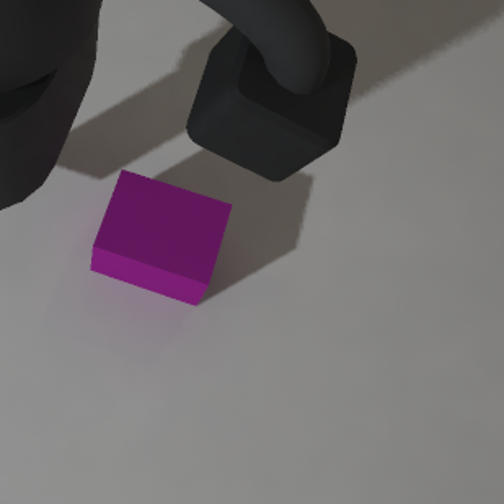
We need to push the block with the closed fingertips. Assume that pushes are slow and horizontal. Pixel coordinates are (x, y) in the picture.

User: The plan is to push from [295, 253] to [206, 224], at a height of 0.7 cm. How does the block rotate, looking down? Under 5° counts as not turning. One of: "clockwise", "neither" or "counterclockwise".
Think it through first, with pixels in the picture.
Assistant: In the picture, it goes mostly left.
The center of mass is at [159, 238]. Projected to the push's height, it's at [157, 244].
The push's line passes above the center of mass.
Pushing left, above the center of mass, turns it counterclockwise.
Answer: counterclockwise
